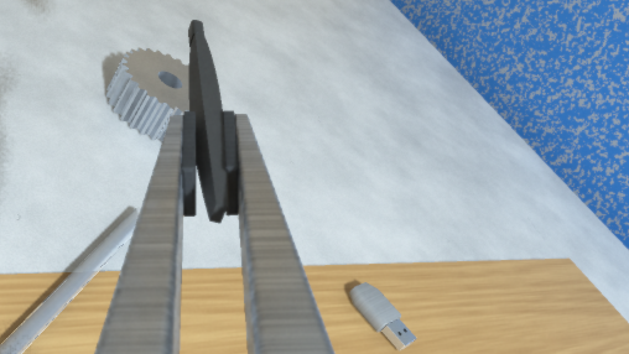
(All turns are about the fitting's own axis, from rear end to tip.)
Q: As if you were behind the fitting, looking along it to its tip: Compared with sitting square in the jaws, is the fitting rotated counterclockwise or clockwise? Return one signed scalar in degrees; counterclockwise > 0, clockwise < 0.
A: -19
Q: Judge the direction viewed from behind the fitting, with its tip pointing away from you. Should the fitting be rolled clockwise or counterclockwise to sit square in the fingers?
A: Counterclockwise
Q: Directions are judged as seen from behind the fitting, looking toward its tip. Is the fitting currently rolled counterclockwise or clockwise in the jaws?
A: Clockwise
